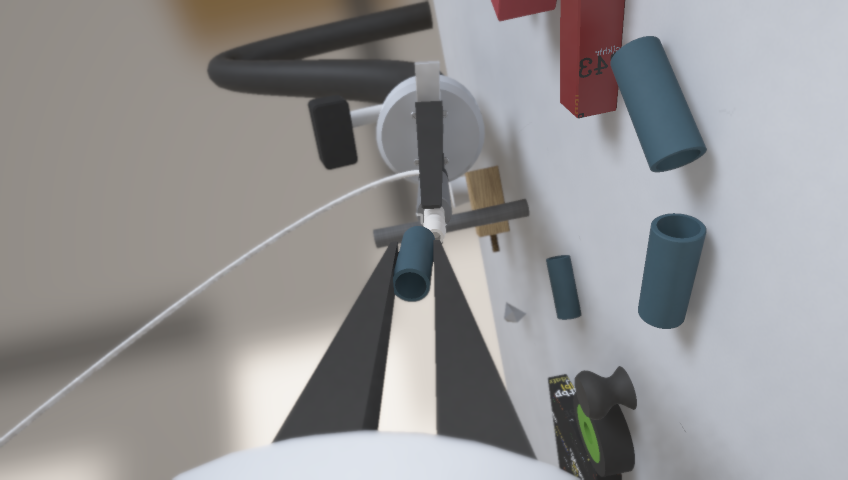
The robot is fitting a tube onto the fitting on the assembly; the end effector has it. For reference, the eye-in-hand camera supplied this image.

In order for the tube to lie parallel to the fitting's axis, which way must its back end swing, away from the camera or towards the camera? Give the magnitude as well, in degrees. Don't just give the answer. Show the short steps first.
Leading end at (418, 240)
30 mm back along its center line: (411, 279)
If it were straight, that would be at (416, 276)
The difference has a component of 3.5 px away from the camera
At about 2.57 px/mm, that's 3.5 / 2.57 = 1.4 mm
Its back end leans asin(1.4 / 30) = 3° that way, so its leading end points towards the camera
=> 3 degrees towards
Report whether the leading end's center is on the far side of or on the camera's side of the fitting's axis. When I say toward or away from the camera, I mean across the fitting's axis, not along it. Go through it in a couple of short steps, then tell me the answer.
Leading end at (418, 240), fitting at (434, 237)
Gap along the axis ≈ 10.9 mm
Pushed straight on, it lands at (419, 230)
Its miss has a component of 6.9 px towards the camera
Scale that way ≈ 2.15 px/mm
Offset = 6.9 / 2.15 = 3.2 mm
=> Camera's side
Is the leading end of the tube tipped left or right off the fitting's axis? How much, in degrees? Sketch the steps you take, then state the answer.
Leading end at (418, 240)
30 mm back along its center line: (411, 279)
If it were straight, that would be at (416, 276)
The difference has a component of 5.1 px left
At about 2.92 px/mm, that's 5.1 / 2.92 = 1.7 mm
Its back end leans asin(1.7 / 30) = 3° that way, so its leading end points right
=> 3 degrees right
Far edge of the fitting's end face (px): (434, 245)
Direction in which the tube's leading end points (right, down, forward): [0.07, -0.44, 0.89]
